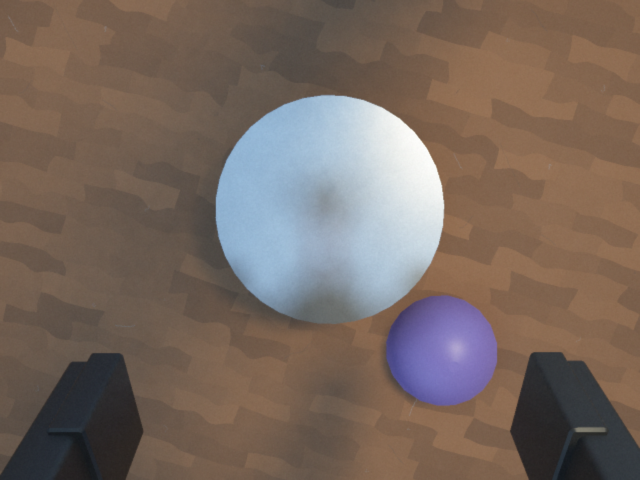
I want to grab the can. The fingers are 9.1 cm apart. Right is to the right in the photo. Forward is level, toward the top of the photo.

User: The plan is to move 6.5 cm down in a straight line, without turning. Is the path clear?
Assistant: Yes.
